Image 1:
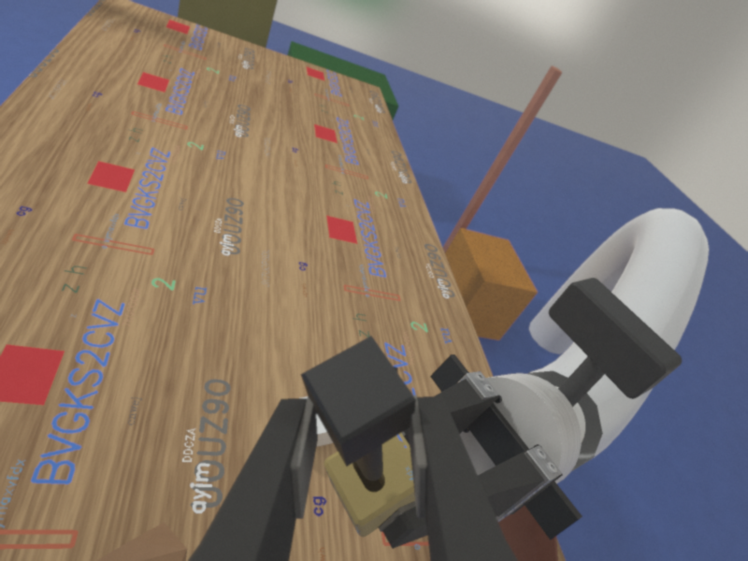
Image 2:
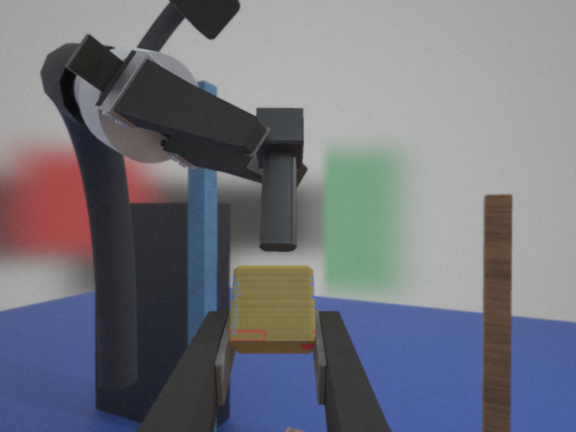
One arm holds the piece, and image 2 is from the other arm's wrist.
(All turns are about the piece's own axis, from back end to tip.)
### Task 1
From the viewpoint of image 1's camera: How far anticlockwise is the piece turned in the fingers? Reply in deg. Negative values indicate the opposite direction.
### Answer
31

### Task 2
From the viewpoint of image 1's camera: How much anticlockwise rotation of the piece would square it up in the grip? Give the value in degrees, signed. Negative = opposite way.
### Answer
-31

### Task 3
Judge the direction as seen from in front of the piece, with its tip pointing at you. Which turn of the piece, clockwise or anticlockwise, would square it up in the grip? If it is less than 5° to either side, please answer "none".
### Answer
Anticlockwise

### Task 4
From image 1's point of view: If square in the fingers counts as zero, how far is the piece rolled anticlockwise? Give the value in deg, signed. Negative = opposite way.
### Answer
31

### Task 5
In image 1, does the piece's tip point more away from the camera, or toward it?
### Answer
Away
